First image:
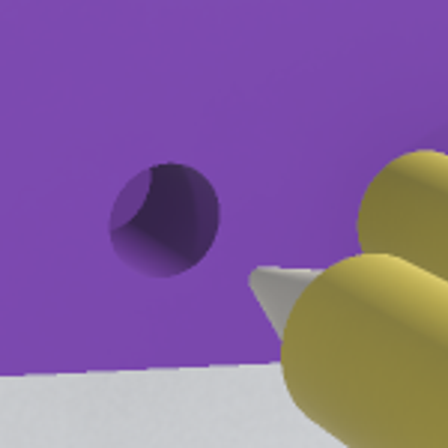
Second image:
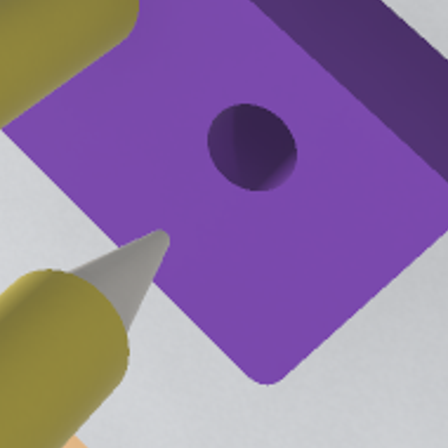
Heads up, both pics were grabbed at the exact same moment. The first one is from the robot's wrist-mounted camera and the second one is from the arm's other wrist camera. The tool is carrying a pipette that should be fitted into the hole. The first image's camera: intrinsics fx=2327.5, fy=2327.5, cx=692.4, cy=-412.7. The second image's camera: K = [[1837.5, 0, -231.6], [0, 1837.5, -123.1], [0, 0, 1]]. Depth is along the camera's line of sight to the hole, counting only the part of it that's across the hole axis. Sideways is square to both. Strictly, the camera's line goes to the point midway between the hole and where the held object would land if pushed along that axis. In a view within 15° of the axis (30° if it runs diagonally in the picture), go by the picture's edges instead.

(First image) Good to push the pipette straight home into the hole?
Yes. It's lined up and straight, so slide it straight in.
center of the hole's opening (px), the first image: [165, 220]
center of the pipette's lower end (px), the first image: [260, 279]
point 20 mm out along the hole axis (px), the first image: [241, 266]
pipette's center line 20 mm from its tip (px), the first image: [357, 338]
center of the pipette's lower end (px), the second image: [161, 239]
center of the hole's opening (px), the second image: [251, 147]
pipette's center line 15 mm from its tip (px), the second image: [94, 304]
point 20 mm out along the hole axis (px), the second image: [179, 218]
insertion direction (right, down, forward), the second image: [0.56, -0.22, 0.80]
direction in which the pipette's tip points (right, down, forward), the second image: [0.55, -0.22, 0.80]
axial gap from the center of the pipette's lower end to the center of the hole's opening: 24.8 mm
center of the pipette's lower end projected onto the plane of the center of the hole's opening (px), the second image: [253, 149]
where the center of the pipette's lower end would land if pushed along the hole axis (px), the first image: [162, 220]
